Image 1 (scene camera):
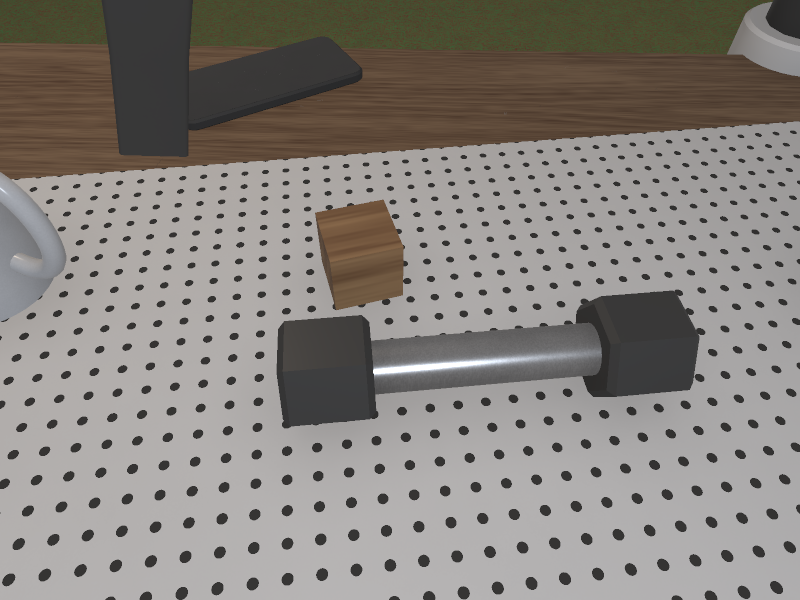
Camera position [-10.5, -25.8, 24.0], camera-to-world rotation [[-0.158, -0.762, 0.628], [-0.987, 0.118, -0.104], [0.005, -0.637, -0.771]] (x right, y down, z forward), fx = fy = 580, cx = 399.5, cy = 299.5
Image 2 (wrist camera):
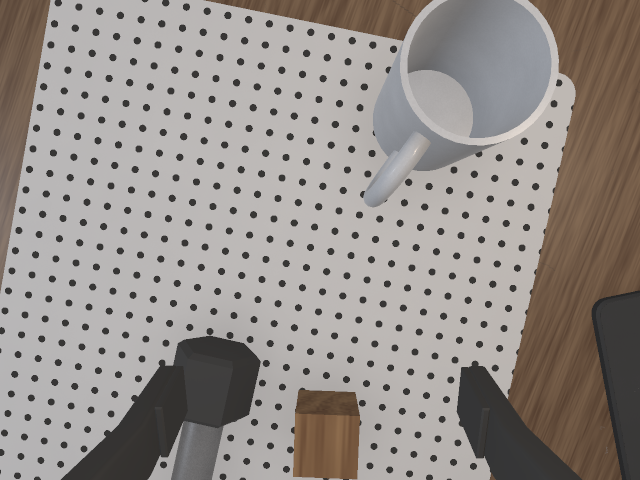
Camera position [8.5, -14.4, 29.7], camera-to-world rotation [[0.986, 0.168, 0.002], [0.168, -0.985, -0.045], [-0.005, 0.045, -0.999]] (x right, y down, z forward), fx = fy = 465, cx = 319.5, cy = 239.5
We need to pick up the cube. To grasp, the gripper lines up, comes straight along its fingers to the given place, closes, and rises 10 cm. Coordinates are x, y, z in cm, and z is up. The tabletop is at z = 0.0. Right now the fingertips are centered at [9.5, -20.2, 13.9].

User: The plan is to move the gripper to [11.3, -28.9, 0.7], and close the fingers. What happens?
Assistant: It's held firmly, and lifts cleanly.
